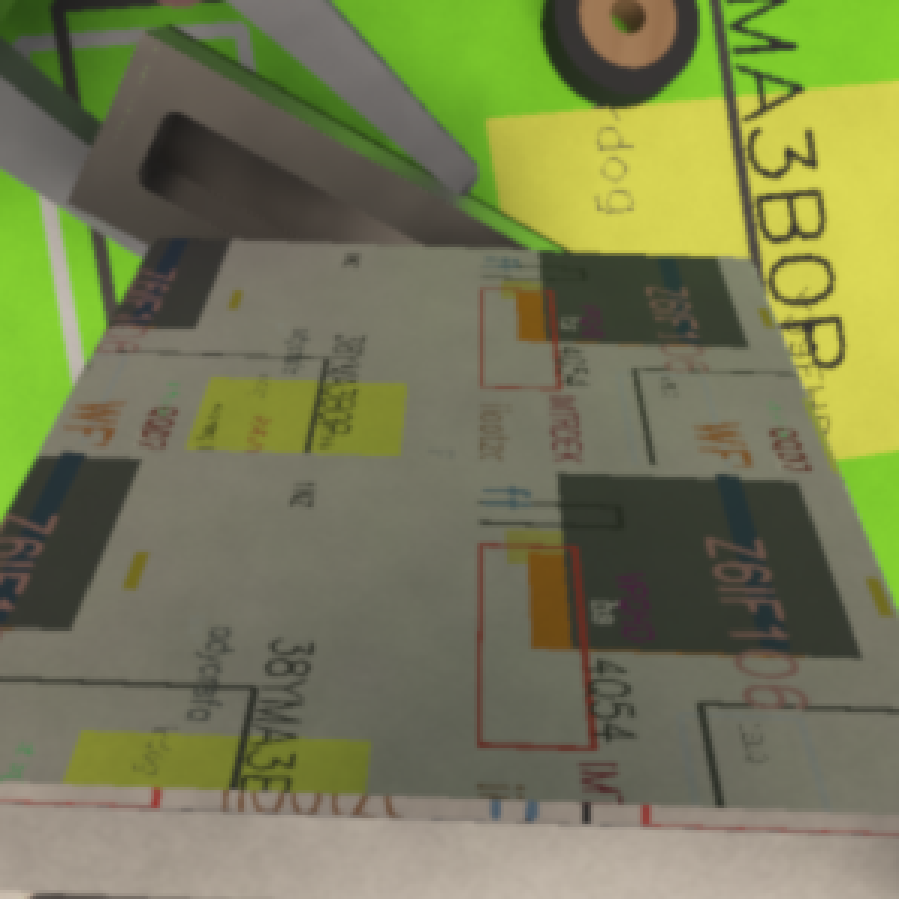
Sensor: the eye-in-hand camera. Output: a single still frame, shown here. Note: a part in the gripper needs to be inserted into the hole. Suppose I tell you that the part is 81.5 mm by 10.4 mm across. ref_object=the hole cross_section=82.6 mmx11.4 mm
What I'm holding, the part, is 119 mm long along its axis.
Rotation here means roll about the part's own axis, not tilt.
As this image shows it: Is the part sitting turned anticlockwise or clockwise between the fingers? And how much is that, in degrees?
0 deg
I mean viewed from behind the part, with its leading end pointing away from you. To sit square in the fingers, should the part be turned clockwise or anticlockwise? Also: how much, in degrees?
0 deg
